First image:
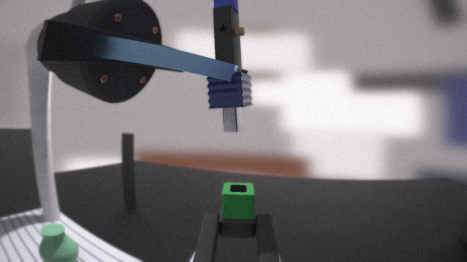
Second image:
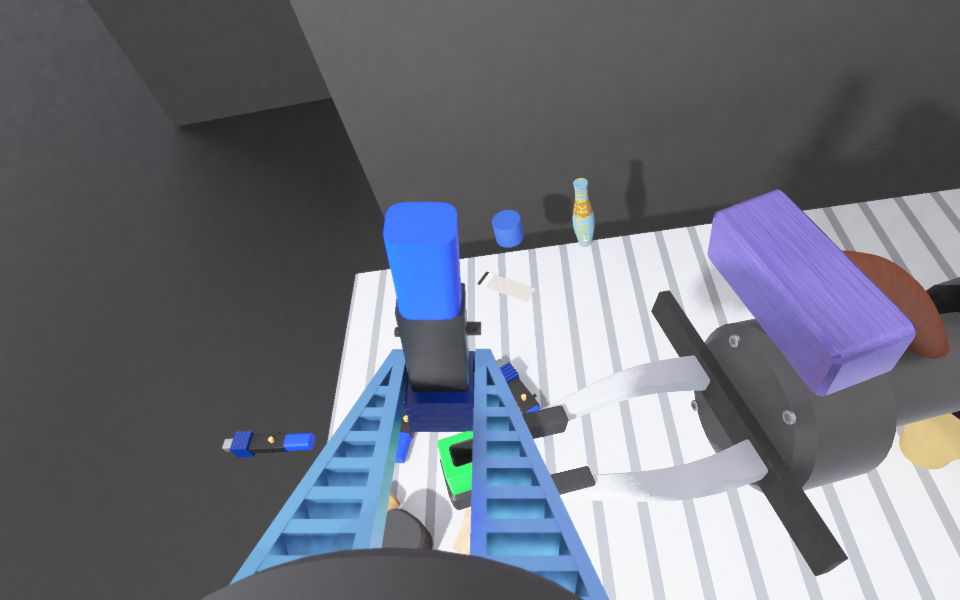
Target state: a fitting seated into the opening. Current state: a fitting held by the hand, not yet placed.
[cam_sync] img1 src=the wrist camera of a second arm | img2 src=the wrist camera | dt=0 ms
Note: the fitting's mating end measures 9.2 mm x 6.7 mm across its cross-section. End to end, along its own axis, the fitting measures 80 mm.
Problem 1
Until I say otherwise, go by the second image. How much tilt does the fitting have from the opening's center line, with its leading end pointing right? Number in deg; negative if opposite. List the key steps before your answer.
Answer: Leading end at [446, 421]
50 mm back along its center line: [433, 321]
If it were straight, that would be at [407, 313]
The difference has a component of 21.9 px right
At about 4.62 px/mm, that's 21.9 / 4.62 = 4.7 mm
Its tail end leans asin(4.7 / 50) = 5° that way, so its leading end points left
So: -5
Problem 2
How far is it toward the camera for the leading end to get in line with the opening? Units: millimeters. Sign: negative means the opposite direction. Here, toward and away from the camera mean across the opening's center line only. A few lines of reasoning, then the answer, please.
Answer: The second image: leading end at [446, 421], opening at [466, 451]
The first image: leading end at [233, 130], opening at [238, 188]
Let g be the gap along the axis, d the offset away from the second image's camera, and s the offset to the right in the second image
s ≈ -2.6 mm
In the second image it looks 9.7 mm out along the axis: 0.45 g + 0.89 d + 0.01 s = 9.7
In the first image it looks 26.9 mm out along the axis: 0.94 g + 0.02 d - 0.34 s = 26.9
Solving: g = 27.7 mm, d = -3.1 mm
So: -3.1
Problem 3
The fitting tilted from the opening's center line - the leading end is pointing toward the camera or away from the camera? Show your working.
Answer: Leading end at [446, 421]
50 mm back along its center line: [433, 321]
If it were straight, that would be at [407, 313]
The difference has a component of 15.1 px toward the camera
At about 3.52 px/mm, that's 15.1 / 3.52 = 4.3 mm
Its tail end leans asin(4.3 / 50) = 5° that way, so its leading end points away from the camera
So: away
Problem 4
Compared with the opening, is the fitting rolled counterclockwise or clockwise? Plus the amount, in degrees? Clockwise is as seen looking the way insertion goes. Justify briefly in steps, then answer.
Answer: Across its leading end, its midline runs from [431, 421] to [462, 421]
Matched to the opening, that would run from [431, 425] to [461, 417]
So it's rolled about 16° clockwise
So: clockwise, 16 degrees
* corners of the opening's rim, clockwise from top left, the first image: [231, 184], [245, 185], [246, 192], [230, 191]
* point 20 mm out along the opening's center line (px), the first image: [239, 147]
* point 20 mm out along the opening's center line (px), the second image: [456, 422]
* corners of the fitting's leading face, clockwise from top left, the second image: [432, 411], [462, 411], [462, 432], [430, 432]
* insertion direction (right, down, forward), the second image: [0.12, 0.63, 0.76]
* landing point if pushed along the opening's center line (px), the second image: [462, 462]
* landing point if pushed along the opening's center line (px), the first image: [232, 186]
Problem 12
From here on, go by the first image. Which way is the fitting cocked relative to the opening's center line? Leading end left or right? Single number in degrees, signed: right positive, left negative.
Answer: 5
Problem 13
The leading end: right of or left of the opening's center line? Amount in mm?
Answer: left, 3.1 mm
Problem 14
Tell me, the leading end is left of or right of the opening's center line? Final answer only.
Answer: left
